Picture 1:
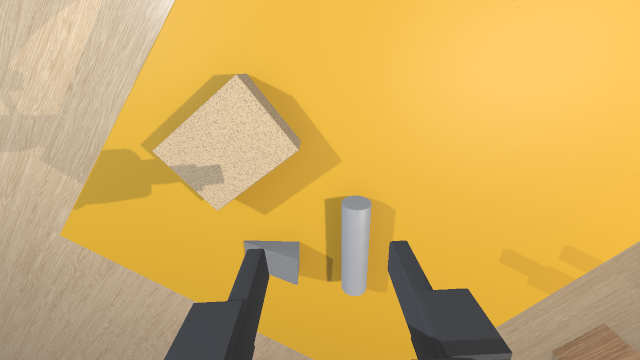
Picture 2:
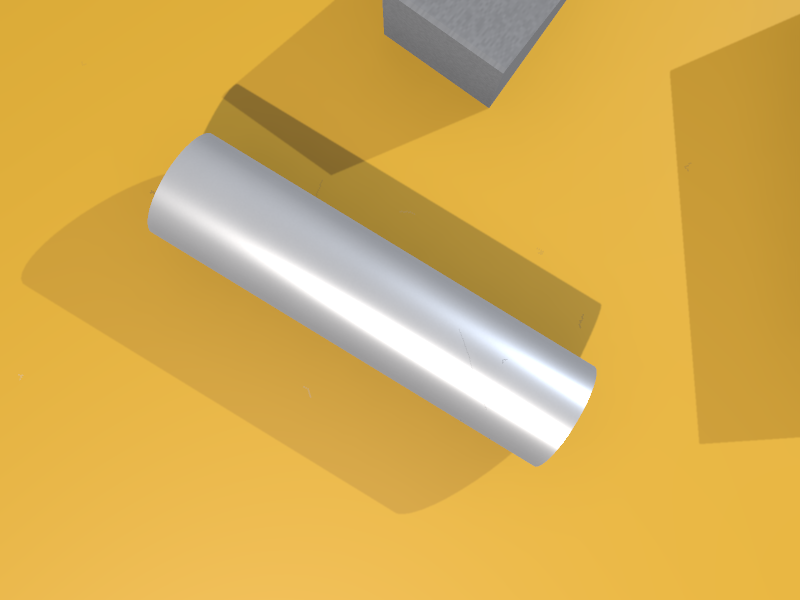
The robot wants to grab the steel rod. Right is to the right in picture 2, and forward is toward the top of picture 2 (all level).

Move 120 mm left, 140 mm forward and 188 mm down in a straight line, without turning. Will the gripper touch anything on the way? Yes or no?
No
